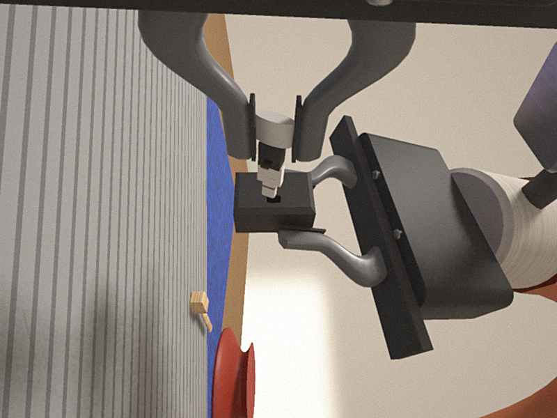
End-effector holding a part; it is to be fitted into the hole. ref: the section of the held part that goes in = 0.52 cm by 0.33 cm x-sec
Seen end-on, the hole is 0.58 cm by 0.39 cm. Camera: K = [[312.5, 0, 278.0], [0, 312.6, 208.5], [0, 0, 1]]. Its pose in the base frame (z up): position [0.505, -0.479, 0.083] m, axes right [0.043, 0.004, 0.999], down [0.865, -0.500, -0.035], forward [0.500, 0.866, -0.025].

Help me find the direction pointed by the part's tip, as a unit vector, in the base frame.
[0.90, 0.42, -0.11]
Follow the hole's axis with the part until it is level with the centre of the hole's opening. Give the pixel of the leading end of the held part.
[268, 203]
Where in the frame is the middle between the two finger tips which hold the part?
[273, 156]
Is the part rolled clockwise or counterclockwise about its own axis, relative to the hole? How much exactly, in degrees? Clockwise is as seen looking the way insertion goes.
22.7° clockwise
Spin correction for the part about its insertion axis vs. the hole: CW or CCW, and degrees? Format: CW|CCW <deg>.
CCW 22.7
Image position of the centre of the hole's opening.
[273, 199]
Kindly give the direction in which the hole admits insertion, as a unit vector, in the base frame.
[0.90, 0.42, -0.08]
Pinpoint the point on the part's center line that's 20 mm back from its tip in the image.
[271, 156]
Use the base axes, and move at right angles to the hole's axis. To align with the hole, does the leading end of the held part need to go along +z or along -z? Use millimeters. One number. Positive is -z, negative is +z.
-2.0
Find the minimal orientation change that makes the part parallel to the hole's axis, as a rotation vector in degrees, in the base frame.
[1, -2, 0]
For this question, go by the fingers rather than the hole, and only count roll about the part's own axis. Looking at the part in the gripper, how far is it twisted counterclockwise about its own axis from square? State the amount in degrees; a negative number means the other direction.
-19.9
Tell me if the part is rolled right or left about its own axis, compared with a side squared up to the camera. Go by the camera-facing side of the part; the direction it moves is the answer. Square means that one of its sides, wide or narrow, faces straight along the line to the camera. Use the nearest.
Left
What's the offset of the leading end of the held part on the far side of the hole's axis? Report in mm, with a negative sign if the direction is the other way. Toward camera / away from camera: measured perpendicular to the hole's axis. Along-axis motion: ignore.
-2.4
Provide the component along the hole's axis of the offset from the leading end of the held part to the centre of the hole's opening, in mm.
6.7
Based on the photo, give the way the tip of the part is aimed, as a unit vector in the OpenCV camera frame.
[-0.07, 0.58, 0.82]
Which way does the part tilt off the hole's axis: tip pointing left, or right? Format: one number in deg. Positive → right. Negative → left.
-1.9
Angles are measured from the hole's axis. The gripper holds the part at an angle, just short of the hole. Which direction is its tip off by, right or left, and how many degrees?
Left, 1.9 degrees
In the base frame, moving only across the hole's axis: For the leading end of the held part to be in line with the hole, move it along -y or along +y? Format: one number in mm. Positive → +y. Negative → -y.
2.2
